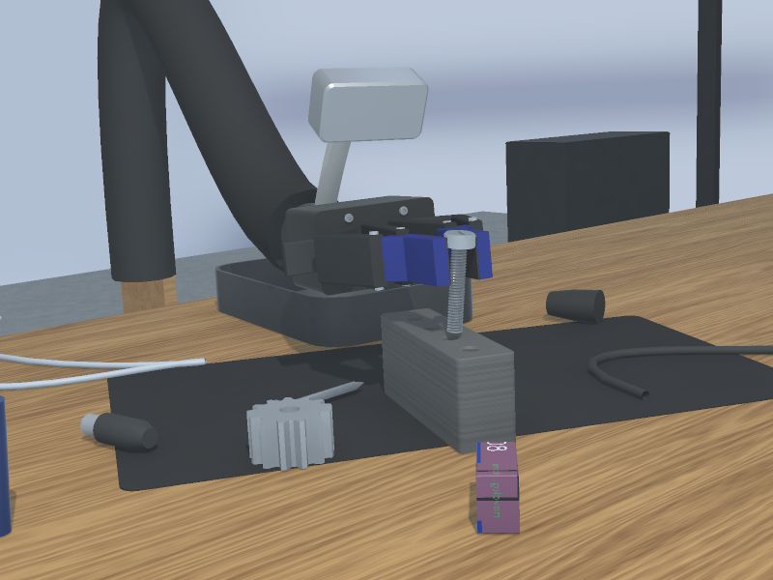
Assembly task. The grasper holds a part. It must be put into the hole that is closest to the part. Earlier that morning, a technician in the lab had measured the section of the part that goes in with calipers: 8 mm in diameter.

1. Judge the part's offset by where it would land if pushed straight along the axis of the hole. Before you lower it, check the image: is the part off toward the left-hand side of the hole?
No
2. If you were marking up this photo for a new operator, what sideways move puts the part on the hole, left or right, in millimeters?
Left, 2.2 mm
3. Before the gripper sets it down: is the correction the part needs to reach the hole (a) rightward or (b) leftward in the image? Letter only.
b
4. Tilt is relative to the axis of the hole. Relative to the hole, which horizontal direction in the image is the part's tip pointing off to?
Left
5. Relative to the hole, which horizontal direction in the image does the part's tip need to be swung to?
Right
